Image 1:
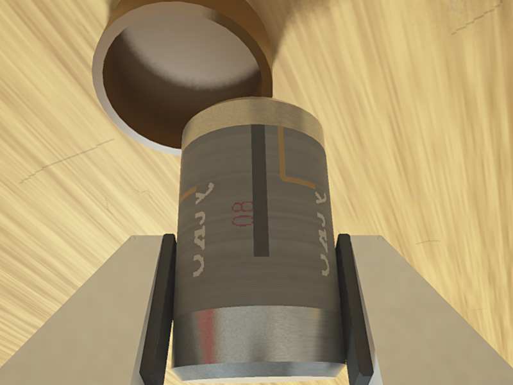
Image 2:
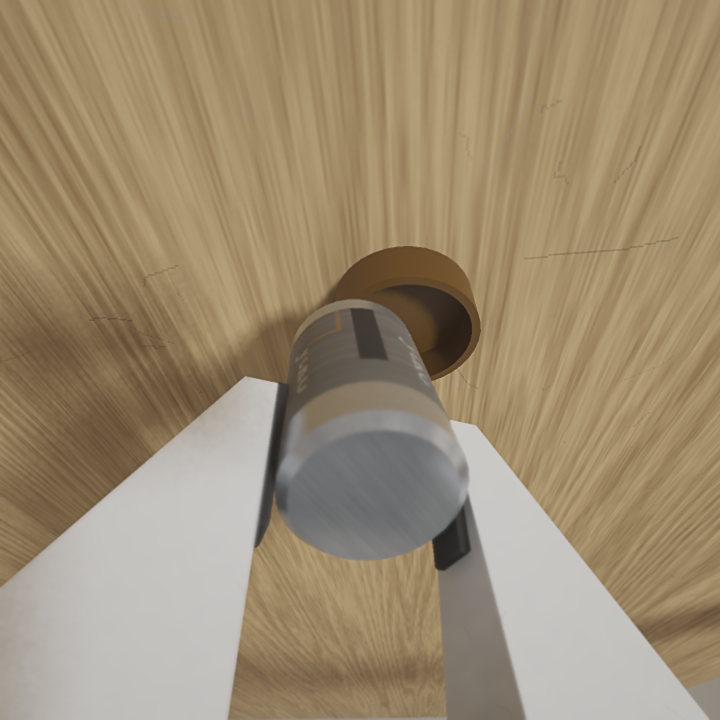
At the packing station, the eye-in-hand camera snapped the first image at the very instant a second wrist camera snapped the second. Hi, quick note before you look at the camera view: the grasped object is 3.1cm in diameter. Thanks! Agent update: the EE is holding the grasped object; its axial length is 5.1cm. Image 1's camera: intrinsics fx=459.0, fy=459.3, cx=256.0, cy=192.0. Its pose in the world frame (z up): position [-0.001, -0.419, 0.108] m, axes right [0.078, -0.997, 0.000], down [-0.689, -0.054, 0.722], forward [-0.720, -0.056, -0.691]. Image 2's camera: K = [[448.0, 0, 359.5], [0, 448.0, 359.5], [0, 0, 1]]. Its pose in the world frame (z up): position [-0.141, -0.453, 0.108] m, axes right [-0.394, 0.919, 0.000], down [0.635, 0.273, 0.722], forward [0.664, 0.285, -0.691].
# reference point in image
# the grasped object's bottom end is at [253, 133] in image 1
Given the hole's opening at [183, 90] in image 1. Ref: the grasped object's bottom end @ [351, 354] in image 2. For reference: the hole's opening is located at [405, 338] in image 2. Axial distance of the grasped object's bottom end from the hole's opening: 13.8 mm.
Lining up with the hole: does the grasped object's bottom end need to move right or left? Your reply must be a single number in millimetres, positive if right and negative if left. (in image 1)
-17

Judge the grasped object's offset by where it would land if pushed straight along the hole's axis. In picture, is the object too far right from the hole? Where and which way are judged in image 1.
Yes

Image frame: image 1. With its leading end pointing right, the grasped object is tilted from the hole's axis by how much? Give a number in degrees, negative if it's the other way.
-4.0
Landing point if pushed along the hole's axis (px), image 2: [352, 318]
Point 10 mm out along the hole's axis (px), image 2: [407, 363]
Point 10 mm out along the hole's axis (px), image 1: [179, 115]
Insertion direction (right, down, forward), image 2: [0.00, -0.72, 0.69]
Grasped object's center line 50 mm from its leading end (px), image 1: [258, 374]
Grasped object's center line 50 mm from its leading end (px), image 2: [374, 496]
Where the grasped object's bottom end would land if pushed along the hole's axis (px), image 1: [253, 97]
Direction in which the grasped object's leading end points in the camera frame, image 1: [-0.02, -0.91, 0.41]

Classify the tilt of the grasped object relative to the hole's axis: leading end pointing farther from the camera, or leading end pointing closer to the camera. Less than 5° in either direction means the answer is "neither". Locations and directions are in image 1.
Closer
